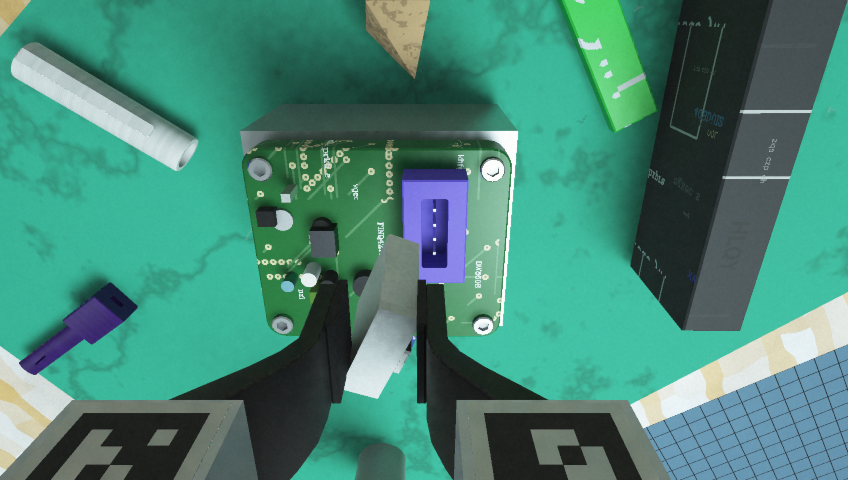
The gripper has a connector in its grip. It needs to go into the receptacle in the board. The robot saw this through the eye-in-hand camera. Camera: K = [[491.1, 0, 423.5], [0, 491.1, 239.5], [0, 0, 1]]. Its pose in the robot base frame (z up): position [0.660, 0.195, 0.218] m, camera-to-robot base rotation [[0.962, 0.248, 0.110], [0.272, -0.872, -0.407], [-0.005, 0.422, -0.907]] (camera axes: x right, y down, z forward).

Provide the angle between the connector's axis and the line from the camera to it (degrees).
40

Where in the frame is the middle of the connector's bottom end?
(387, 274)

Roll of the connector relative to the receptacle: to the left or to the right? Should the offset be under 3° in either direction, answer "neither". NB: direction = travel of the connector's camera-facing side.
right

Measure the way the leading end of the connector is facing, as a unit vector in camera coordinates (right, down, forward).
[0.01, -0.58, 0.82]

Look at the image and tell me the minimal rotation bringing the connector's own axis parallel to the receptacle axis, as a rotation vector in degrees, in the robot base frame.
[-10, -2, 0]

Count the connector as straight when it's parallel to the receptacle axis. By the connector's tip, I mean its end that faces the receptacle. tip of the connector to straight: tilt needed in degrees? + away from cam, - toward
+10°

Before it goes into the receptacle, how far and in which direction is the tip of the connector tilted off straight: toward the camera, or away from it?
10° toward the camera

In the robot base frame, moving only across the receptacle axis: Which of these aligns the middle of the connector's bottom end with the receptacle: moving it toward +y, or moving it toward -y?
-y

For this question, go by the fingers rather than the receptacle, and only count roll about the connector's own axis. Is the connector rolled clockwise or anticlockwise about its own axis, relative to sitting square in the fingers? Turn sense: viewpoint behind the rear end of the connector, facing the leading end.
clockwise

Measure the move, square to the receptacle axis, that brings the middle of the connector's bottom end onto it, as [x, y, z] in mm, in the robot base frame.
[11.0, -1.7, 0.0]

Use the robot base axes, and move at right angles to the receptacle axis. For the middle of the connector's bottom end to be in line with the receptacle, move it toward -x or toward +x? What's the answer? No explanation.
+x

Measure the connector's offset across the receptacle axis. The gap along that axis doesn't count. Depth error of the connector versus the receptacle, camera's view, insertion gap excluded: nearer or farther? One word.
nearer

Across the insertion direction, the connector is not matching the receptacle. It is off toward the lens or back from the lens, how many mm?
Toward the lens, 4.1 mm.

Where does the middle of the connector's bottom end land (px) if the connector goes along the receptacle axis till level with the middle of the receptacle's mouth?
(395, 218)

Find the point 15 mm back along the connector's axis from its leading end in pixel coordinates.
(381, 327)

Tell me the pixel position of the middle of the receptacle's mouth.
(434, 234)

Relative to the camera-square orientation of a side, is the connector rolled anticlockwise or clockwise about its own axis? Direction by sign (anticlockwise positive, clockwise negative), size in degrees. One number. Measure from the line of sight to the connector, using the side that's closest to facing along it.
-15

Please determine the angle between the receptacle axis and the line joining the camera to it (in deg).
24

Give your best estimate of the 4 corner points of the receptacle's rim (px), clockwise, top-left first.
(421, 198), (448, 199), (447, 268), (421, 268)

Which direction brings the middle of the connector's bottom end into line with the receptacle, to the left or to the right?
right

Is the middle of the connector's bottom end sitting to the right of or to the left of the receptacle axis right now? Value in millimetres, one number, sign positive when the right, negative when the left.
-10.4

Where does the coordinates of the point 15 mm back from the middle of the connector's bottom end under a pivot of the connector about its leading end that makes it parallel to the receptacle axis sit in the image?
(381, 315)
